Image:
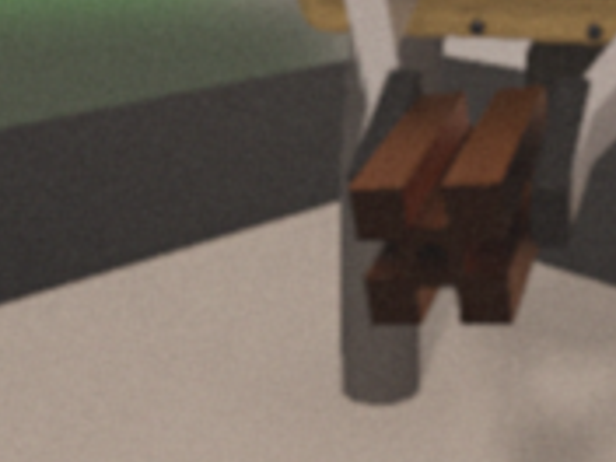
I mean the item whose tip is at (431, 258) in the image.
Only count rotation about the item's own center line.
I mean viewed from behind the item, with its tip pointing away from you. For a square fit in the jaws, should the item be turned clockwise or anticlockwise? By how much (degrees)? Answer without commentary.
7° anticlockwise
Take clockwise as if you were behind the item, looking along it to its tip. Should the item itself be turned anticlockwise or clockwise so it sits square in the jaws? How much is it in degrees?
7° anticlockwise
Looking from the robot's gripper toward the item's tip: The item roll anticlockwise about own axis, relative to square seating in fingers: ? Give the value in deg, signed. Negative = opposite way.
-7
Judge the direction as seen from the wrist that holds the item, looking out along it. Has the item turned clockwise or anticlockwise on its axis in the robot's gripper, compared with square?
Clockwise
